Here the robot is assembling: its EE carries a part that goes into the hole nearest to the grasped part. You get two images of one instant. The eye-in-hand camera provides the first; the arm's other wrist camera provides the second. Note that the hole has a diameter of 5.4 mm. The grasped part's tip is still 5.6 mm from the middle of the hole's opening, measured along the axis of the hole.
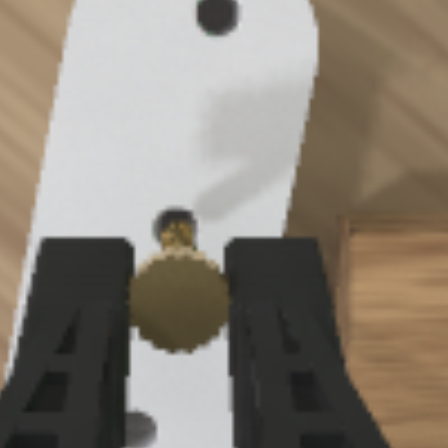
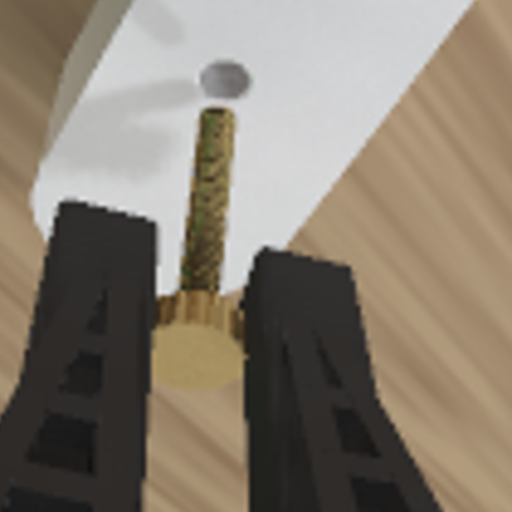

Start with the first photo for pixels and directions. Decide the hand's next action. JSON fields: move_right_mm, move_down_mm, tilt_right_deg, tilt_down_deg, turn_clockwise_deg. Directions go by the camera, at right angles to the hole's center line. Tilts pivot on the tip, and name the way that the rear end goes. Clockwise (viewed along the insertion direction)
{"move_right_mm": -0.2, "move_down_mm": 0.2, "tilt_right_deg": 0, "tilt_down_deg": 0, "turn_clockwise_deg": 0}
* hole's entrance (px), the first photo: (176, 229)
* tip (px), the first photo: (178, 236)
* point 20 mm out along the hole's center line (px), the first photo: (176, 264)
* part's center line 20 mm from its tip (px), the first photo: (178, 275)
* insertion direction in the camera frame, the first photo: [0.00, -0.03, 1.00]
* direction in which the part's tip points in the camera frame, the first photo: [0.00, -0.04, 1.00]
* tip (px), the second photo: (217, 118)
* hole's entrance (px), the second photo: (224, 82)
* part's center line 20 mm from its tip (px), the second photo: (202, 259)
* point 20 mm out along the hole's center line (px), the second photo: (210, 216)
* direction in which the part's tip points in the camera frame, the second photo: [0.08, -0.59, 0.80]
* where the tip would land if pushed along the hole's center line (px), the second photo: (221, 83)
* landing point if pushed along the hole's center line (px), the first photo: (178, 227)
